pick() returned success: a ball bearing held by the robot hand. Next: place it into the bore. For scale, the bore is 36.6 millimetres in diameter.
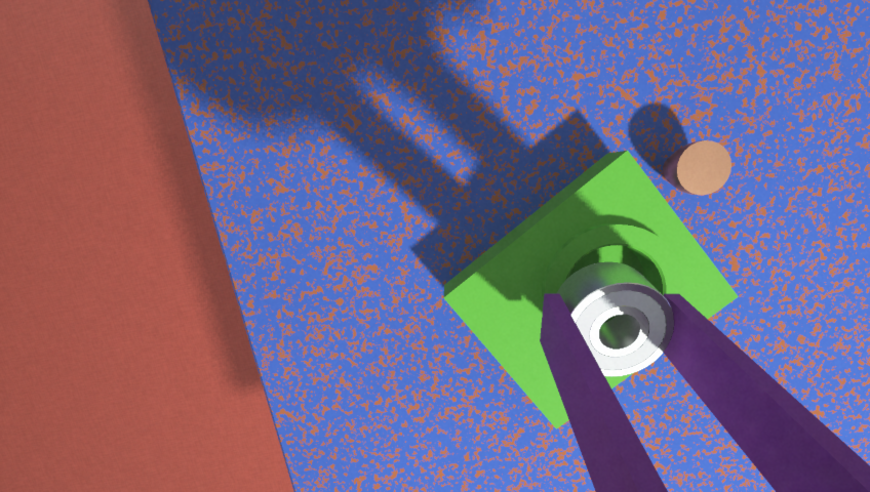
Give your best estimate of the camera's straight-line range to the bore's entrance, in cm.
17.4 cm
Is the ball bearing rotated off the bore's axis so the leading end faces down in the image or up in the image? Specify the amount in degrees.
Up, 12°
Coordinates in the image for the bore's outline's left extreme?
x=565, y=293
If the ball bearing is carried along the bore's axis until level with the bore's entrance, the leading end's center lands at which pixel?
x=596, y=302
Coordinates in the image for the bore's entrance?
x=614, y=294
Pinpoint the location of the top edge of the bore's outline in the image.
x=617, y=245
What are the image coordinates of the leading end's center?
x=601, y=307
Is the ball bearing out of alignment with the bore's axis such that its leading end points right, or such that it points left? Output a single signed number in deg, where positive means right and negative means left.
-1
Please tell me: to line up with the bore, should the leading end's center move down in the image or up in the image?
Up
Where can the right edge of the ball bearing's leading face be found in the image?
x=651, y=306
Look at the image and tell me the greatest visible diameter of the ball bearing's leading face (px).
101 px
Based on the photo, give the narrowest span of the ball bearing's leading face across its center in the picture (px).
83 px
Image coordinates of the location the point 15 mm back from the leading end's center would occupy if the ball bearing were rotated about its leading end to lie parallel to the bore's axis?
x=617, y=320
